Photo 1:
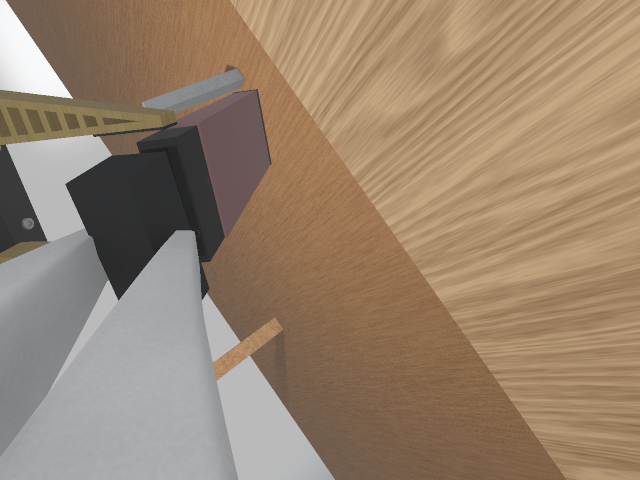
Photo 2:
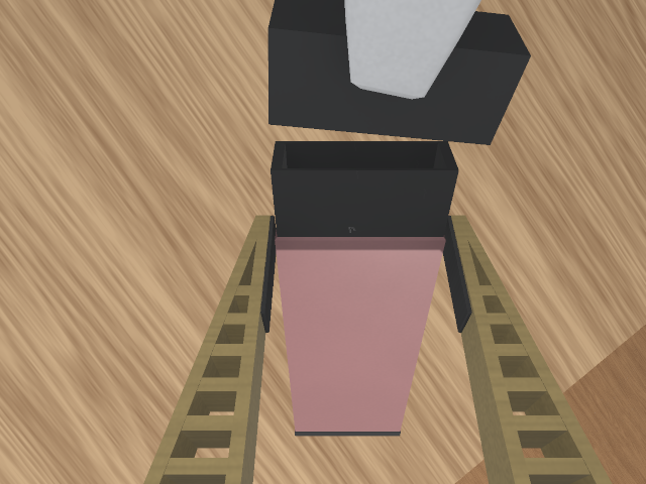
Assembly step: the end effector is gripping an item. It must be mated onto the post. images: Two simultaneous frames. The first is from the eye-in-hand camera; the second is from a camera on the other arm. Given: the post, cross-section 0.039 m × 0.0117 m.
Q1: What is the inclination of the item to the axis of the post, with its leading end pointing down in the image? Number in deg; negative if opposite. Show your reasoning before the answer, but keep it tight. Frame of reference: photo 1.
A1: Leading end at (164, 226)
10 mm back along its center line: (146, 245)
If it were straight, that would be at (149, 241)
The difference has a component of 4.0 px down in the image
At about 3.58 px/mm, that's 4.0 / 3.58 = 1.1 mm
Its rear end leans asin(1.1 / 10) = 6° that way, so its leading end points up in the image
So: -6
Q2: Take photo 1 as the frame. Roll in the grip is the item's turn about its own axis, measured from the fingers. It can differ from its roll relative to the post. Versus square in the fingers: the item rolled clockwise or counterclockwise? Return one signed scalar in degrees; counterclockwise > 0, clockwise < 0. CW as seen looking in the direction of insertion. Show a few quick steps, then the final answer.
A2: Across its leading end, its midline runs from (138, 153) to (186, 288)
Square in the fingers, that would run from (151, 153) to (175, 287)
So it's rolled about 10° counterclockwise
So: 10
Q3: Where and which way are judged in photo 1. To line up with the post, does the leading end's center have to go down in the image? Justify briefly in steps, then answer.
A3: Leading end at (164, 226), post at (175, 205)
Gap along the axis ≈ 9.9 mm
Pushed straight on, it lands at (177, 213)
Its miss has a component of 8.3 px down in the image
Scale that way ≈ 3.19 px/mm
Offset = 8.3 / 3.19 = 2.6 mm
So: No
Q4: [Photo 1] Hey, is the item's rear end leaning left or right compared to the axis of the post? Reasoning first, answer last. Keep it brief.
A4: Leading end at (164, 226)
10 mm back along its center line: (146, 245)
If it were straight, that would be at (149, 241)
The difference has a component of 4.3 px left
At about 3.83 px/mm, that's 4.3 / 3.83 = 1.1 mm
Its rear end leans asin(1.1 / 10) = 6° that way, so its leading end points right
So: Left
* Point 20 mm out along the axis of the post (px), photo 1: (147, 232)
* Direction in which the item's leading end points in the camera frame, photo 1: [0.15, -0.51, 0.85]
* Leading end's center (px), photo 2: (378, 112)
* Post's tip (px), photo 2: (363, 155)
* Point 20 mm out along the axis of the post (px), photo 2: (368, 62)
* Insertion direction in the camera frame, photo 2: [0.00, 0.74, 0.68]
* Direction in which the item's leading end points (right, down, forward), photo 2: [-0.10, 0.64, 0.76]
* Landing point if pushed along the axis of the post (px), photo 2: (375, 155)
